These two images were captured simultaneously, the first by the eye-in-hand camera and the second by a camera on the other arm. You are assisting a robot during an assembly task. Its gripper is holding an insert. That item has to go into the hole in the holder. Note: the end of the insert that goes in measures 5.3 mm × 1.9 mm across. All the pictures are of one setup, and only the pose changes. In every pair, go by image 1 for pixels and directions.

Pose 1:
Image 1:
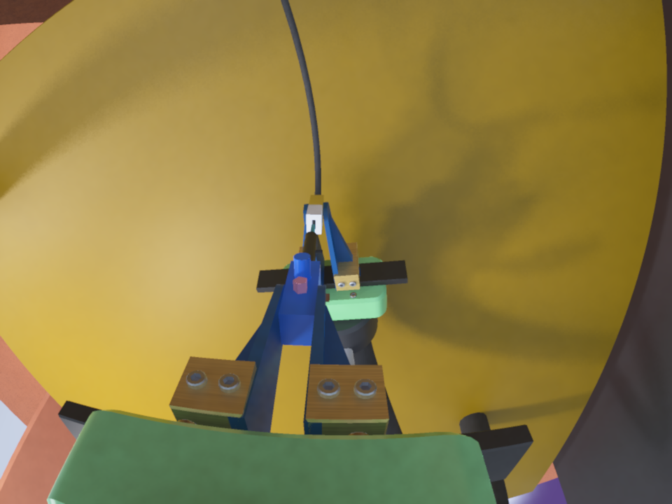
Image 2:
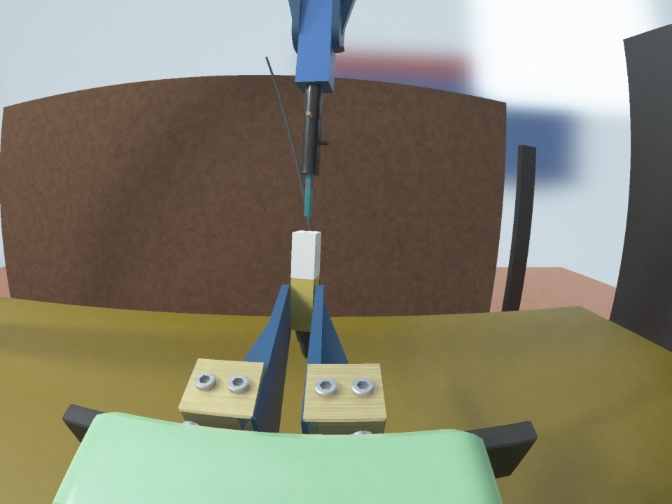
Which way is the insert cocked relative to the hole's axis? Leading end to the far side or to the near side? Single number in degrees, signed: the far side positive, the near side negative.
0.0
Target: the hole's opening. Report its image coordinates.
(313, 224)
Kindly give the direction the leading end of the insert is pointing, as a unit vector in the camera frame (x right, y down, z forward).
[0.00, -0.46, 0.89]

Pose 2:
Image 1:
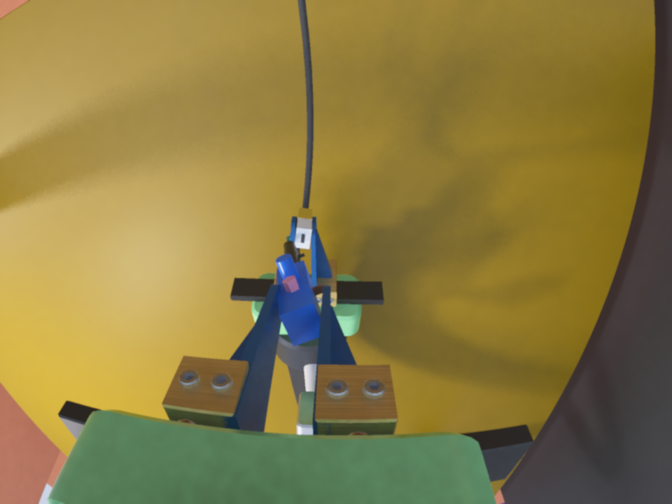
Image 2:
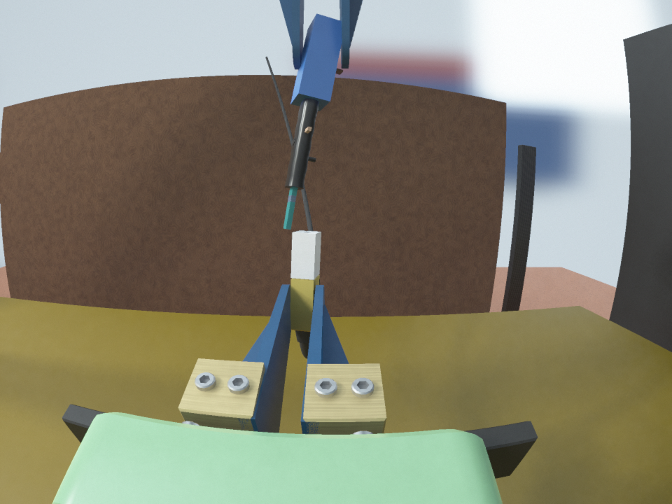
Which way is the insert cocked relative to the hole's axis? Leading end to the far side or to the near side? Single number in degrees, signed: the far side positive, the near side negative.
4.7
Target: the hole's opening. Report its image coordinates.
(302, 238)
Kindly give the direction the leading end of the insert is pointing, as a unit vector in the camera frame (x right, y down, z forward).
[-0.17, -0.36, 0.92]
